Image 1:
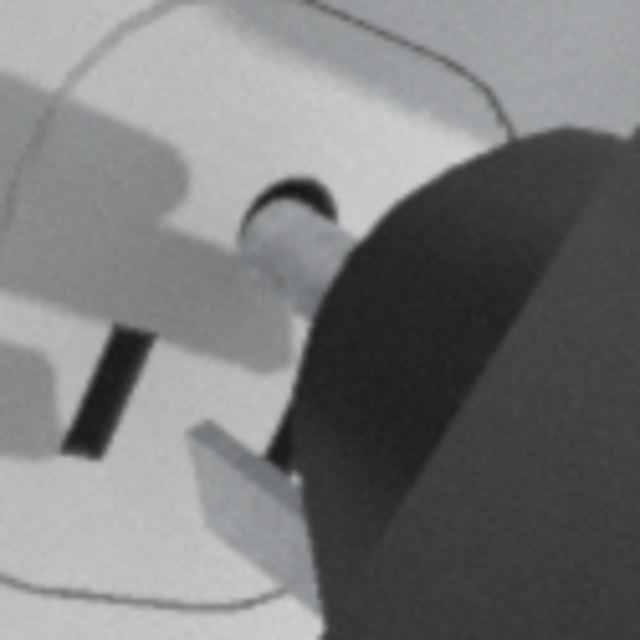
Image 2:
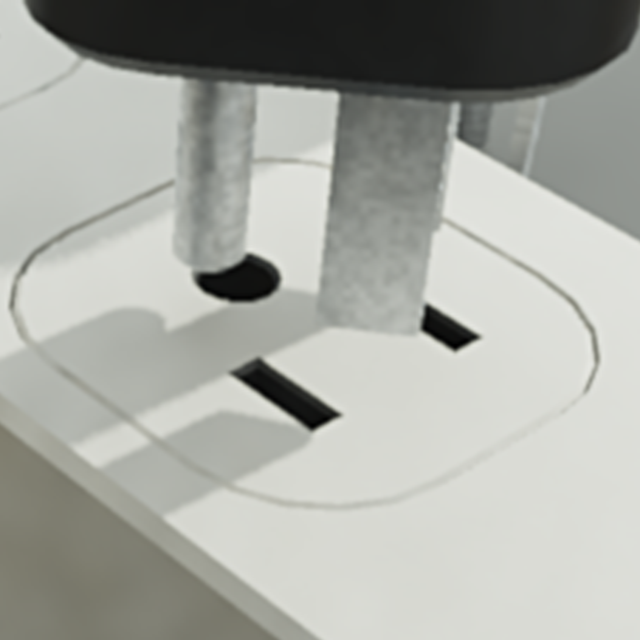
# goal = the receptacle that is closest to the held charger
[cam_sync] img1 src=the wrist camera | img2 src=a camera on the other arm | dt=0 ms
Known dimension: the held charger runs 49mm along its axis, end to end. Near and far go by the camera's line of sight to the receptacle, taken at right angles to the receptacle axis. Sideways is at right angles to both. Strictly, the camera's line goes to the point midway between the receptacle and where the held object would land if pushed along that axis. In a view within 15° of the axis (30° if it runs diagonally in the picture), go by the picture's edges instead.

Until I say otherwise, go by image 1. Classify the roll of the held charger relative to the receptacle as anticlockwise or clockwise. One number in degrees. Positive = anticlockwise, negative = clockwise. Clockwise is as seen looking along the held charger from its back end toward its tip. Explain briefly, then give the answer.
Across its tip, its midline runs from (174, 396) to (397, 290)
Matched to the receptacle, that would run from (182, 314) to (385, 365)
So it's rolled about 36° anticlockwise
Final answer: 36
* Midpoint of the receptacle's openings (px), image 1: (243, 330)
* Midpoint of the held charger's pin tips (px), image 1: (289, 341)
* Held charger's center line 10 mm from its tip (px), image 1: (406, 420)
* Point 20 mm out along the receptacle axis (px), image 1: (464, 517)
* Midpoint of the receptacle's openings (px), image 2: (299, 317)
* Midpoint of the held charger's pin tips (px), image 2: (299, 266)
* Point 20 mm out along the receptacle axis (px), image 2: (342, 28)
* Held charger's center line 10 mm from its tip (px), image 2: (313, 120)
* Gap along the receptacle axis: 3.2 mm
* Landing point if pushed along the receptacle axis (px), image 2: (293, 308)
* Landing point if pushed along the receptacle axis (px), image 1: (257, 314)
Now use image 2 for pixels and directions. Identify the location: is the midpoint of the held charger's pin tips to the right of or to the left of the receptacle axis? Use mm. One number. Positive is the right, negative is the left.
-0.5
